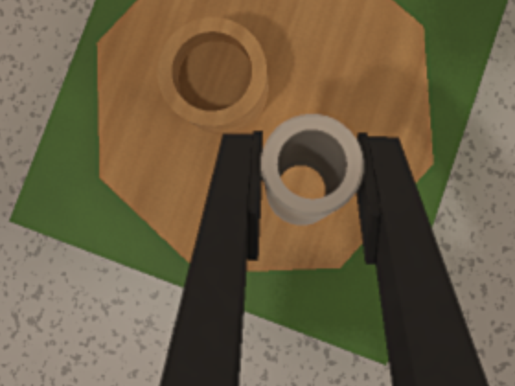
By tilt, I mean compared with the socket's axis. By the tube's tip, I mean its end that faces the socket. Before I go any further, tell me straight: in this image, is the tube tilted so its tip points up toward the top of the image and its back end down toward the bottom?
No

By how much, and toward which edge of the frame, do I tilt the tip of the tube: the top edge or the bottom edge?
5° toward the top edge

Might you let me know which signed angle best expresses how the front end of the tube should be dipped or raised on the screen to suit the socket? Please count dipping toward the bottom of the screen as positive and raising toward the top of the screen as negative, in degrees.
-5°

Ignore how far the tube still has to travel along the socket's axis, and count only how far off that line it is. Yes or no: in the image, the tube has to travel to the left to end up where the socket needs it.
Yes

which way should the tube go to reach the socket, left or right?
left

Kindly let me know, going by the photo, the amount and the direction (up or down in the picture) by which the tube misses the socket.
Down, 33.8 mm
